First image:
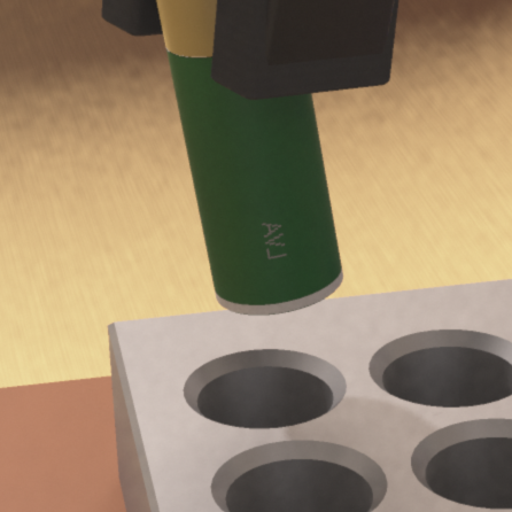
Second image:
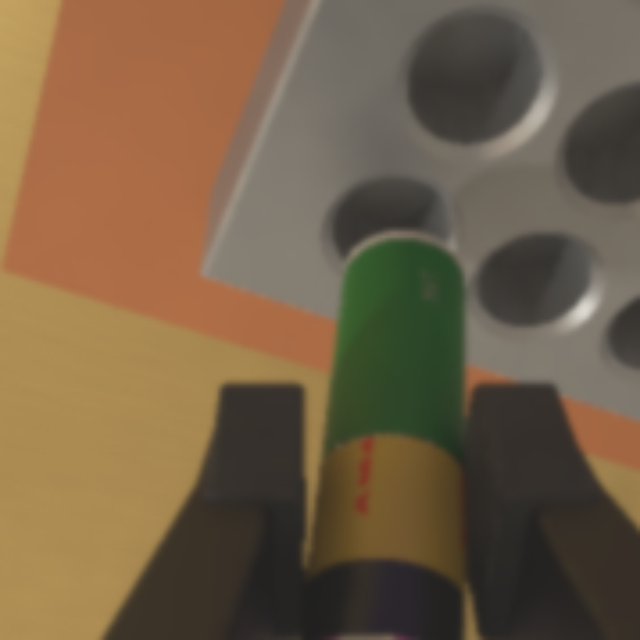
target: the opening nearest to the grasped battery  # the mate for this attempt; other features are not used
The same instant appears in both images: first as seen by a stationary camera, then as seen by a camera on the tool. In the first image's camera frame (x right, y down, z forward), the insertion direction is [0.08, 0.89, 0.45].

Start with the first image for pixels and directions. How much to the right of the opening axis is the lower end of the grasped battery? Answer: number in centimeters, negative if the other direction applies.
0.27
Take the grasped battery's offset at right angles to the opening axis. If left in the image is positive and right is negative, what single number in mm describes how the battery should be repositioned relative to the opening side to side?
+2.7 mm
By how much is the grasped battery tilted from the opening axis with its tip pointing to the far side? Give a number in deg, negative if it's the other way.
-2.3
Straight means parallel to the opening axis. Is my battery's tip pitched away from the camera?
No.
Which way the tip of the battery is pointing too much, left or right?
It points too much to the right.
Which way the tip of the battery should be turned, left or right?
It should be turned to the left.
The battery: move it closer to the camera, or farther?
Closer
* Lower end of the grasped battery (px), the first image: (279, 288)
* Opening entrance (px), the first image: (264, 387)
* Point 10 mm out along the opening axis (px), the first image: (262, 326)
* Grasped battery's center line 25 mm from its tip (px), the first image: (249, 125)
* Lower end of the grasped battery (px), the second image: (403, 278)
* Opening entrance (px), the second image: (392, 237)
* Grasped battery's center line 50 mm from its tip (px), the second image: (386, 560)
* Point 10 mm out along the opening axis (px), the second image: (396, 272)
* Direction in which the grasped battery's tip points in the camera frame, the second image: [0.10, -0.77, 0.63]
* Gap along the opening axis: 1.55 cm
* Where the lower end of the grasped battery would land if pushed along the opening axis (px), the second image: (397, 221)
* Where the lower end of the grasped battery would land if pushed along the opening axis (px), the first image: (283, 383)
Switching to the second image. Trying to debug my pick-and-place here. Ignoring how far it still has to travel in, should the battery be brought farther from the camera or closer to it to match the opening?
Farther
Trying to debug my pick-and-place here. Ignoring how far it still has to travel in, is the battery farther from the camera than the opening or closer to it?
Closer
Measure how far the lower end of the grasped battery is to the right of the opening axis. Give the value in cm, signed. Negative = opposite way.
0.10
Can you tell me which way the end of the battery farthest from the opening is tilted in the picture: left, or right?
Left
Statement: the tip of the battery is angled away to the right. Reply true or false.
true
